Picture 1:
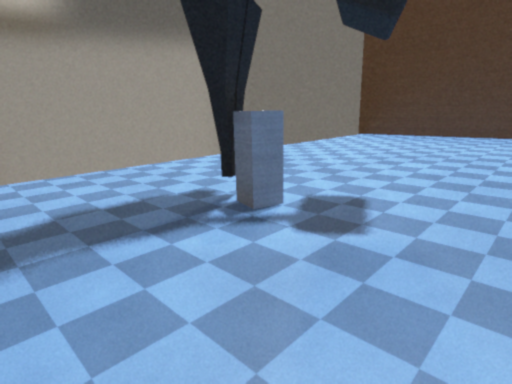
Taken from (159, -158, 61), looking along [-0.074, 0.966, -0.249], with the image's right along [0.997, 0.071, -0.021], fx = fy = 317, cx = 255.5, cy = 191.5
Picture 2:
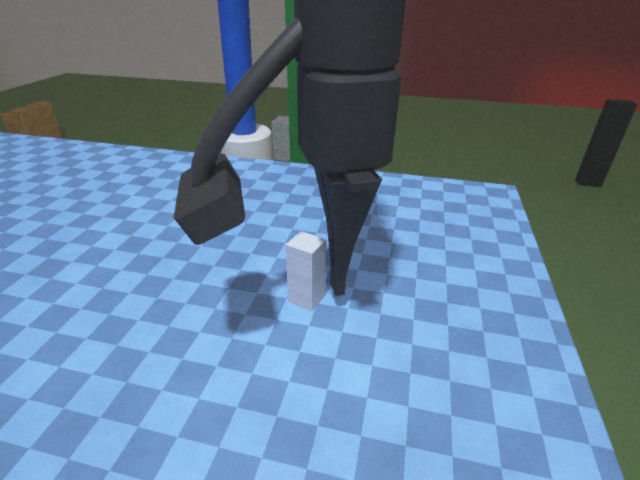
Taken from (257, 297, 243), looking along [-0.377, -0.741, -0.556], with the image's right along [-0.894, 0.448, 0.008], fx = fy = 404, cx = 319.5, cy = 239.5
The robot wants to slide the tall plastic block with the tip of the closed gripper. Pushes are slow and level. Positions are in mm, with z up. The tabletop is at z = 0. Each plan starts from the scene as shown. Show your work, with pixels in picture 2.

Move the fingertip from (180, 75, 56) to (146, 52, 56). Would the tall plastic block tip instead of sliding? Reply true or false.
Center of mass: (306, 271)
Path: (276, 274) to (305, 247)
The push is 56 mm up, and the edge of the base is 12 mm past the center of mass.
Tipping takes table friction over about 0.2, and most tables have more.
Answer: true

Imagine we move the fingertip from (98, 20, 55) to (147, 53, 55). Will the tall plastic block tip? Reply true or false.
Center of mass: (306, 271)
Path: (338, 217) to (304, 249)
The push is 55 mm up, and the edge of the base is 12 mm past the center of mass.
Tipping takes table friction over about 0.2, and most tables have more.
Answer: true
